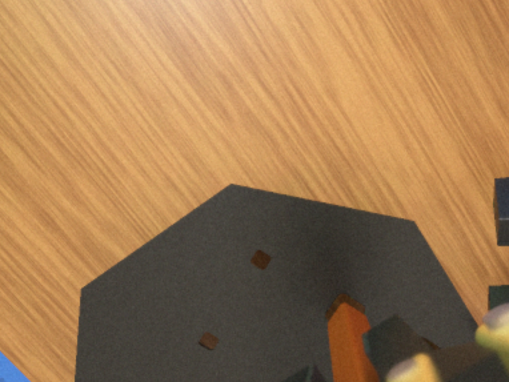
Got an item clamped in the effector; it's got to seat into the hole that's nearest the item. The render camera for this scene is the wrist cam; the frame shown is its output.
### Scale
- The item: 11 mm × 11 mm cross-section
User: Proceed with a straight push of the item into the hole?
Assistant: Yes. It's lined up and straight, so guide it straight in.
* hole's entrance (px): (345, 313)
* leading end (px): (347, 321)
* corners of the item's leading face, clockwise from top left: (342, 301), (368, 317), (351, 342), (325, 326)
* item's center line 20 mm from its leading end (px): (351, 341)
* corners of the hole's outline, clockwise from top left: (341, 291), (367, 308), (349, 334), (323, 318)
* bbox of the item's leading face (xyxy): [325, 301, 368, 342]
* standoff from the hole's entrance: 11.0 mm
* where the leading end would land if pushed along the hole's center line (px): (344, 313)
